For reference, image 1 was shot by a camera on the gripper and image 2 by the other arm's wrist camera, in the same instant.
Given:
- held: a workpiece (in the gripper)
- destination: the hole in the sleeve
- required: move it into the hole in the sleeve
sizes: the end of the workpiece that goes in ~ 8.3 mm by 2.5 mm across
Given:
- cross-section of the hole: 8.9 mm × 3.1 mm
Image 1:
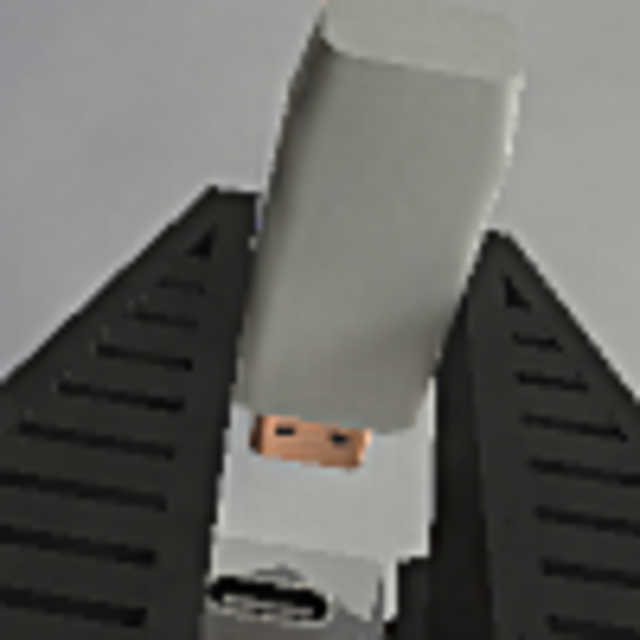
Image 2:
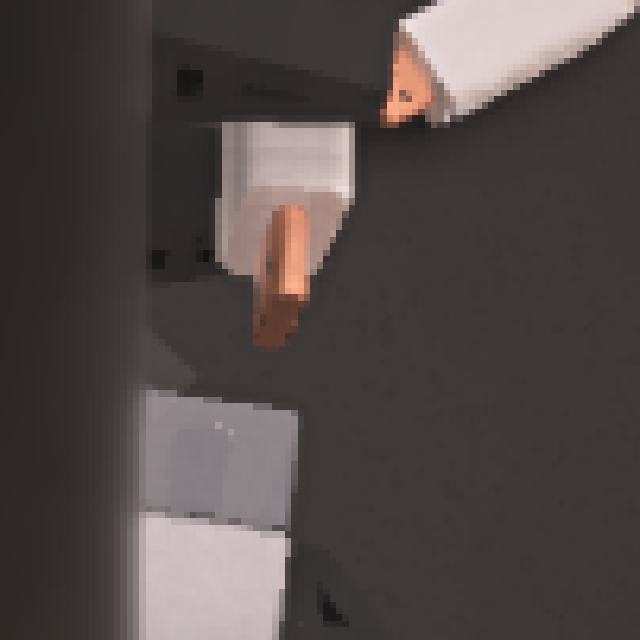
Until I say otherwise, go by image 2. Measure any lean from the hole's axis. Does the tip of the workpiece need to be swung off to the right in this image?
No.
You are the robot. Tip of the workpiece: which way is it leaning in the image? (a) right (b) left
a
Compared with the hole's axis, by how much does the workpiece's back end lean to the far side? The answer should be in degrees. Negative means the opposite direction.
-2
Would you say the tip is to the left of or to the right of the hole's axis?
Right
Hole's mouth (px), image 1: (268, 599)
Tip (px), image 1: (304, 451)
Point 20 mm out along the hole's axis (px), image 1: (311, 400)
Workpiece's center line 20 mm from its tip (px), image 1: (363, 245)
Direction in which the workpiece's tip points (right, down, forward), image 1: [-0.13, 0.71, 0.69]
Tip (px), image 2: (280, 322)
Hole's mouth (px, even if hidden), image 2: (198, 458)
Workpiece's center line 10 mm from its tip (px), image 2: (283, 197)
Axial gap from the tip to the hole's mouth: 11.0 mm
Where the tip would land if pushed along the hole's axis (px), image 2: (265, 463)
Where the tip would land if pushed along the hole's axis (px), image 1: (282, 555)
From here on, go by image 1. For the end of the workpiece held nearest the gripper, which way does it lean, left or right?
right
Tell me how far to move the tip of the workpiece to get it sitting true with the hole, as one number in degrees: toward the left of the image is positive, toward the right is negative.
-2°
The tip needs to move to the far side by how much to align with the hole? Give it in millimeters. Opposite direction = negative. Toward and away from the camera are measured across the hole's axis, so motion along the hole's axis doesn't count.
-4.5
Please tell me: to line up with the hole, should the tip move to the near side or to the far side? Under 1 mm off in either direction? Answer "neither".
Near side
